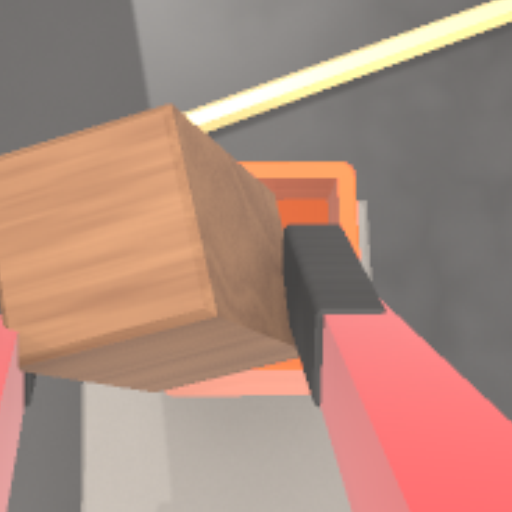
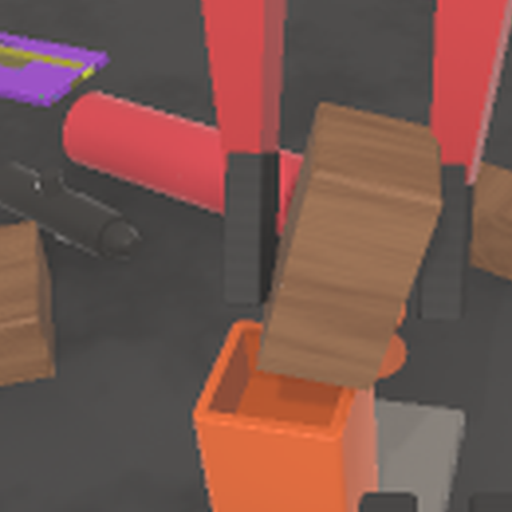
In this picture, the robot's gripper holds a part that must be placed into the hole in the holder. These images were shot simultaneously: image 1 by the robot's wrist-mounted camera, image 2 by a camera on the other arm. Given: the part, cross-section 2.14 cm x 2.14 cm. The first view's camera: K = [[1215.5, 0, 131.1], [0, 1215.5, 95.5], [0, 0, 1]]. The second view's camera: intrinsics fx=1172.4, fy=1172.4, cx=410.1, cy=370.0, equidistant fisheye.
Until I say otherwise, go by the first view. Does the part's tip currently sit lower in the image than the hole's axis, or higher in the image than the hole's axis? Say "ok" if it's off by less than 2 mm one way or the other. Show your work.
Tip at [217, 293], hole at [254, 263]
Gap along the axis ≈ 5.0 mm
Pushed straight in, it lands at [216, 298]
Its miss has a component of 35.3 px toward the bottom of the picture
Scale that way ≈ 7.34 px/mm
Offset = 35.3 / 7.34 = 4.8 mm
So: lower
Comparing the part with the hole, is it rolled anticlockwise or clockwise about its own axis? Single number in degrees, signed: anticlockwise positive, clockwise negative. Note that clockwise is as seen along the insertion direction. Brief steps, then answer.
Across its tip, its midline runs from [201, 222] to [233, 367]
Matched to the hole, that would run from [215, 219] to [218, 369]
So it's rolled about 11° anticlockwise
So: 11
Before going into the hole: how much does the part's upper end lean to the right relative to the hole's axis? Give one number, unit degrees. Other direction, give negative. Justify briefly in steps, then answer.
Tip at [217, 293]
30 mm back along its center line: [143, 259]
If it were straight, that would be at [222, 253]
The difference has a component of 79.3 px to the left
At about 9.19 px/mm, that's 79.3 / 9.19 = 8.6 mm
Its upper end leans asin(8.6 / 30) = 17° that way, so its tip points to the right
So: -17
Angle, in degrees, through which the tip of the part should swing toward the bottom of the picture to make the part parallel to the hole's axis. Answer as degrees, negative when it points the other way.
1
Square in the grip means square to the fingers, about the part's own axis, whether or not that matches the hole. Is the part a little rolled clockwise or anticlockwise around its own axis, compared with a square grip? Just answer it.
anticlockwise
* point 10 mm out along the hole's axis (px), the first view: [258, 249]
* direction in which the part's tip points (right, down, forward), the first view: [0.33, 0.27, 0.90]
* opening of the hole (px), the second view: [284, 375]
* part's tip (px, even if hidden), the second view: [316, 342]
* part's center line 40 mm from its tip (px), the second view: [369, 179]
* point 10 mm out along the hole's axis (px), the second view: [279, 336]
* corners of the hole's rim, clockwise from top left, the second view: [243, 327], [358, 342], [329, 428], [206, 410]
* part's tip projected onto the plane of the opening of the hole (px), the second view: [317, 362]
